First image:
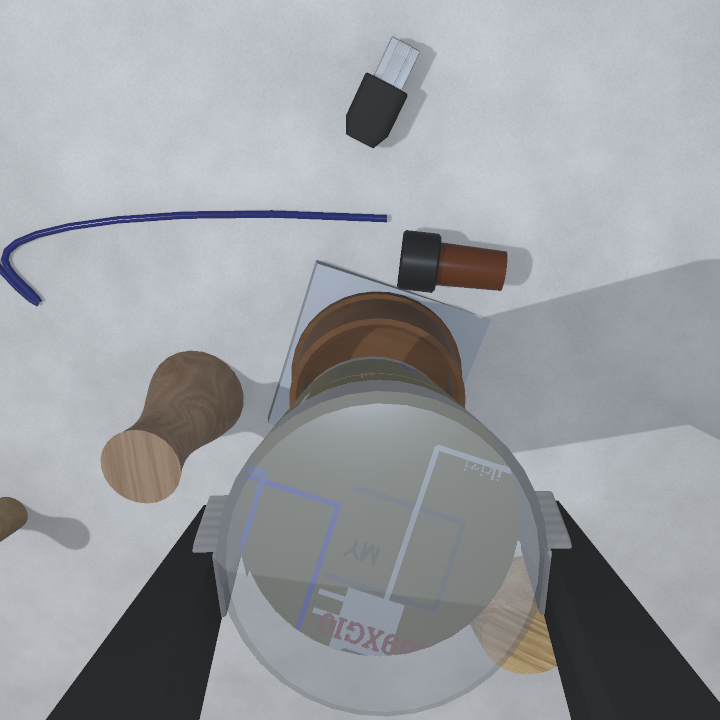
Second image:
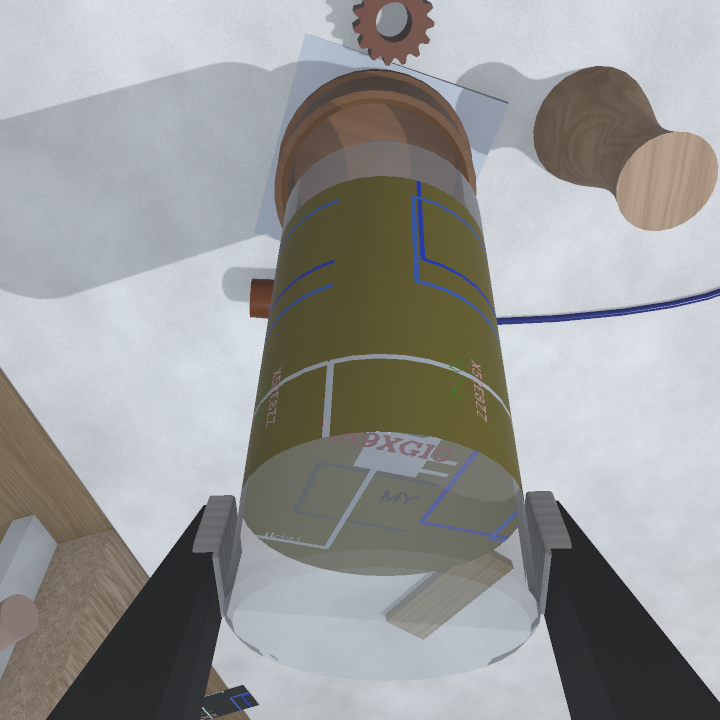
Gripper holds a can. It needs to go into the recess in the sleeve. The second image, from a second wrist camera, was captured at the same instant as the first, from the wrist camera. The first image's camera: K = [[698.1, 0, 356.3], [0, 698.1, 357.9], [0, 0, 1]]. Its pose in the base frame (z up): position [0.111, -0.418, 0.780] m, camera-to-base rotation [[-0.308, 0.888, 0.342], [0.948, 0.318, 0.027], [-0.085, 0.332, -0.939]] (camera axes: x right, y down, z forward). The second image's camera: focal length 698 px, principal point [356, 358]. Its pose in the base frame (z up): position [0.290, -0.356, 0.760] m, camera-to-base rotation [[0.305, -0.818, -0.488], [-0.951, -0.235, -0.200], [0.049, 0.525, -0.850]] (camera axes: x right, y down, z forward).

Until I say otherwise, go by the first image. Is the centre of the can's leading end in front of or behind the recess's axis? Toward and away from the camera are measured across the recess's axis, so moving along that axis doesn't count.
behind
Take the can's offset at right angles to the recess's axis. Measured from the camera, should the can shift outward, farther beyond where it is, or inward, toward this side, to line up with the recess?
Inward
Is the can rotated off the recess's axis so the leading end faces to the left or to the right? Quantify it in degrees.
1 degree left
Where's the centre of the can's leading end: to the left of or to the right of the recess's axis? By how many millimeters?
2.1 mm left
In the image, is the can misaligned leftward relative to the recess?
Yes
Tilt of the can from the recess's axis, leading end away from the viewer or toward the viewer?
away
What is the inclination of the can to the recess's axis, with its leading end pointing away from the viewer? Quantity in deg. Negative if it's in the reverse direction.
18
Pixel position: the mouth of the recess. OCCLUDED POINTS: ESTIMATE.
[377, 402]
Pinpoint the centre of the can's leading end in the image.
[372, 439]
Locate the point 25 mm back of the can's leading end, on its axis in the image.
[373, 453]
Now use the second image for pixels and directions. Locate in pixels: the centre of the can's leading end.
[381, 225]
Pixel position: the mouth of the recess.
[375, 196]
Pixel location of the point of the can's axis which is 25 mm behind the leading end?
[381, 279]
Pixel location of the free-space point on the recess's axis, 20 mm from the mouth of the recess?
[375, 215]
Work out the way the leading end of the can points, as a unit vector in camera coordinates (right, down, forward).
[0.03, -0.74, 0.67]
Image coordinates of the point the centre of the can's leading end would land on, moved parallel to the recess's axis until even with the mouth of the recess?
[380, 194]
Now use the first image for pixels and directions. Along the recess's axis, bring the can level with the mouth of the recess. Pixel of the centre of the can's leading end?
[372, 404]
